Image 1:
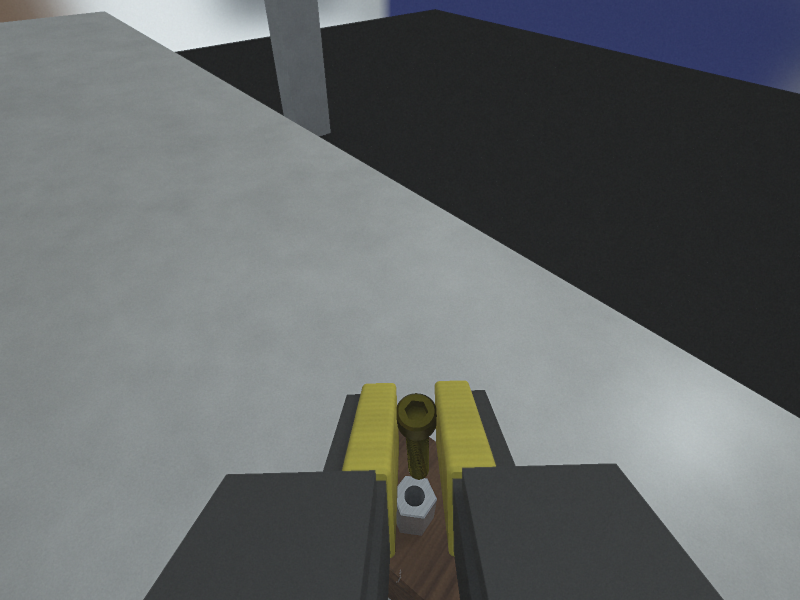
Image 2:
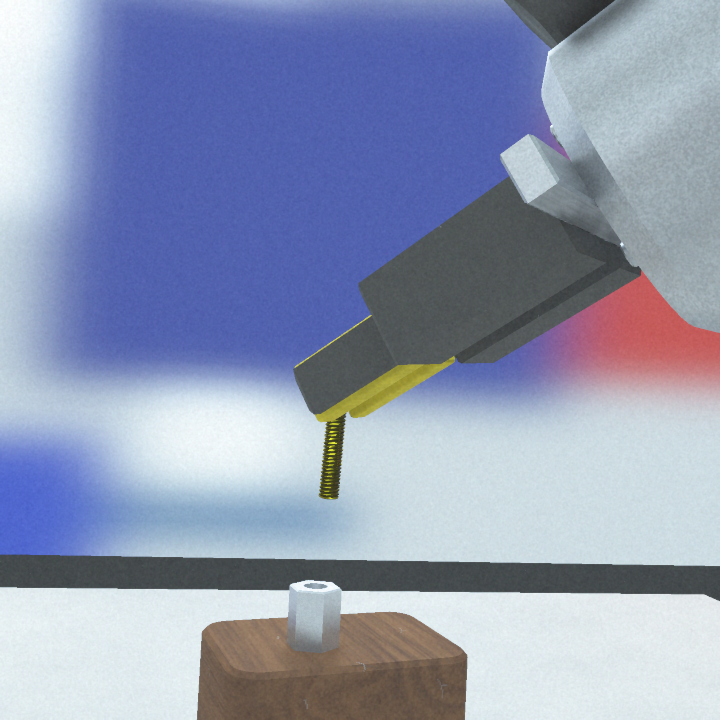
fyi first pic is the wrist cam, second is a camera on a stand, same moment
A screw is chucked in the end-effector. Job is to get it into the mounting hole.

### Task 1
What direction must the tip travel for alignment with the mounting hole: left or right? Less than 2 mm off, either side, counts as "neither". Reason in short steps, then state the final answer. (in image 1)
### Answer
Tip at (418, 469), mounting hole at (414, 495)
Gap along the axis ≈ 21.3 mm
Pushed straight in, it lands at (415, 504)
Its miss has a component of 1.4 px right
Scale that way ≈ 3.62 px/mm
Offset = 1.4 / 3.62 = 0.4 mm
So: neither
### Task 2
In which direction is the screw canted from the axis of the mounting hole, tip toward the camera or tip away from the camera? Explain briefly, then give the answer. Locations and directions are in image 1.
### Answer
If it were straight, the screw would be seen about 25° from end-on
It's seen about 19° from end-on
Its tail end leans 25 - 19 = 6° toward the camera, so its tip points away from the camera
So: away
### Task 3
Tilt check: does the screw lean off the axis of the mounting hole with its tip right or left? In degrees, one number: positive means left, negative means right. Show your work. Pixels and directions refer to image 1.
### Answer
Tip at (418, 469)
30 mm back along its center line: (416, 412)
If it were straight, that would be at (425, 400)
The difference has a component of 7.9 px left
At about 5.28 px/mm, that's 7.9 / 5.28 = 1.5 mm
Its tail end leans asin(1.5 / 30) = 3° that way, so its tip points right
So: -3
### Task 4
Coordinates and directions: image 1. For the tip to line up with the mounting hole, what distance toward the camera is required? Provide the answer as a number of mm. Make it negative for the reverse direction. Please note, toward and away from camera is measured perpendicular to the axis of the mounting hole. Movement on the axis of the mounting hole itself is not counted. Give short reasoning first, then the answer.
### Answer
Image 1: tip at (418, 469), mounting hole at (414, 495)
Image 2: tip at (328, 497), mounting hole at (315, 586)
Let g be the gap along the axis, d the offset away from image 1's camera, and s the offset to the right in image 1
s ≈ 0.4 mm
In image 1 it looks 5.8 mm out along the axis: 0.37 g + 0.93 d = 5.8
In image 2 it looks 20.5 mm out along the axis: 0.97 g + 0.15 d + 0.18 s = 20.5
Solving: g = 21.4 mm, d = -2.3 mm
So: -2.3
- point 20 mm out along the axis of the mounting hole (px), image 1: (417, 463)
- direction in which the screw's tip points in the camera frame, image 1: [0.05, 0.66, 0.75]
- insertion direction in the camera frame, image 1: [-0.01, 0.72, 0.69]
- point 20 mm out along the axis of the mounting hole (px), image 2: (320, 501)
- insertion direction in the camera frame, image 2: [-0.05, 1.00, -0.04]
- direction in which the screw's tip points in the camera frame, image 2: [-0.09, 0.99, 0.06]
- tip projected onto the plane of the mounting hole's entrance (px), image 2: (323, 587)
